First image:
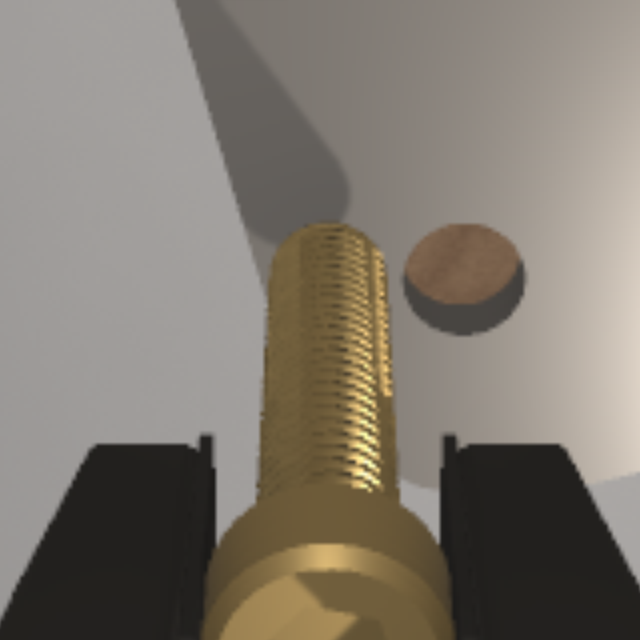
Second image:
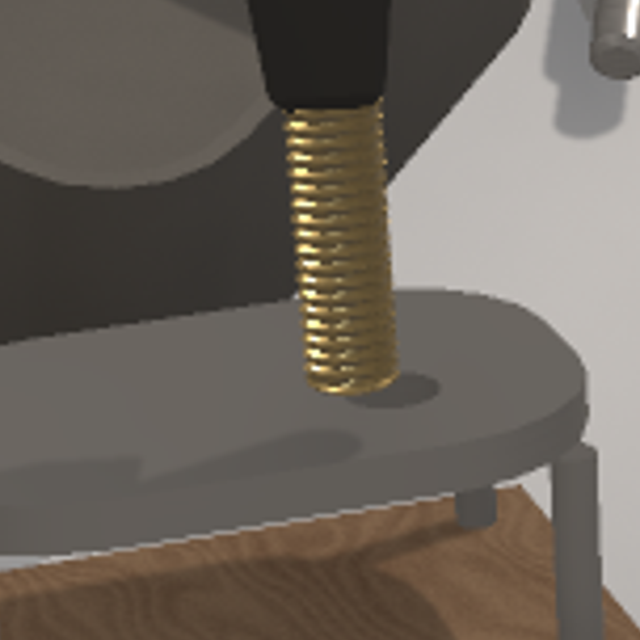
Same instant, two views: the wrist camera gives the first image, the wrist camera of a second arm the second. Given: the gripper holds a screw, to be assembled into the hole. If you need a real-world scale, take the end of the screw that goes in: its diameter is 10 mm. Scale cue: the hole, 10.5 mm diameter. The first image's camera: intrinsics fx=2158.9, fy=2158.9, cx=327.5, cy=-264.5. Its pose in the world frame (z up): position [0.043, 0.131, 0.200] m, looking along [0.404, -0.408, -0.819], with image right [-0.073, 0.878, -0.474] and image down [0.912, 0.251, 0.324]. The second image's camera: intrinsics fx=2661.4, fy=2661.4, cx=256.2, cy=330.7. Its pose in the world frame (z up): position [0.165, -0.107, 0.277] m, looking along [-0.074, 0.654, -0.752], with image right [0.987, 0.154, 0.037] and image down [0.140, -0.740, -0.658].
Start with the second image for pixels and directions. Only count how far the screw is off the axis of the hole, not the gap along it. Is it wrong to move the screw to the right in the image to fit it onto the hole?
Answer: No
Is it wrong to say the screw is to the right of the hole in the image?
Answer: Yes
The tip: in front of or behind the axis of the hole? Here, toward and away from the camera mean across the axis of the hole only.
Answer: in front
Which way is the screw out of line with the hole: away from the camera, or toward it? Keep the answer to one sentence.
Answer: It is out of line toward the camera.
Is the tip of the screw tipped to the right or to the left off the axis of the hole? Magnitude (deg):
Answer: 0.0°
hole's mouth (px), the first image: (464, 279)
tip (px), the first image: (328, 274)
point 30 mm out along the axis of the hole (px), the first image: (489, 477)
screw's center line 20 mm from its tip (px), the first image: (328, 402)
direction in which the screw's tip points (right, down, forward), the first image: [0.00, -0.23, 0.97]
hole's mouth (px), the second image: (391, 390)
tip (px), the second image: (352, 378)
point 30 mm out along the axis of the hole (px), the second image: (373, 121)
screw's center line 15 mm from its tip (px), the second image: (342, 240)
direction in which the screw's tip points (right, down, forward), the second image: [0.08, 0.94, 0.34]
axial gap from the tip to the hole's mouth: 6 mm
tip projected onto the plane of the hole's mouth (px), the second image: (356, 433)
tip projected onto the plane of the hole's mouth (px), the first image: (328, 240)
